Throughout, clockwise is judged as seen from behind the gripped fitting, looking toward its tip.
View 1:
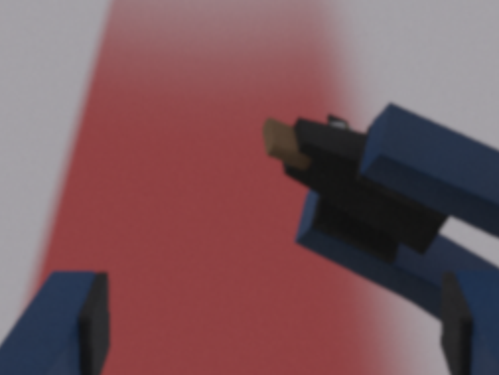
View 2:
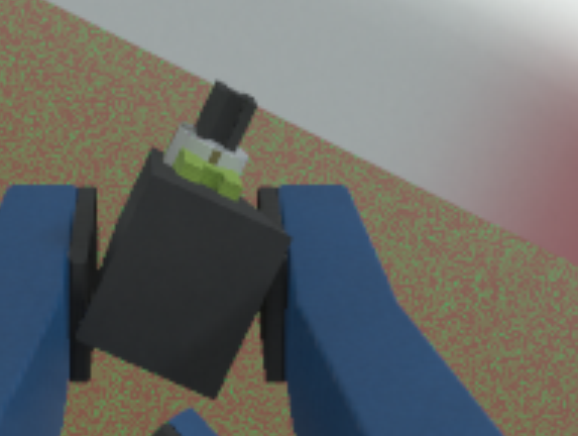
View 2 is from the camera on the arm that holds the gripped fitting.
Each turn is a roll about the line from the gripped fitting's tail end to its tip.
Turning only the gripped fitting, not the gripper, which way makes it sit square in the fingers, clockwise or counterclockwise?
Counterclockwise
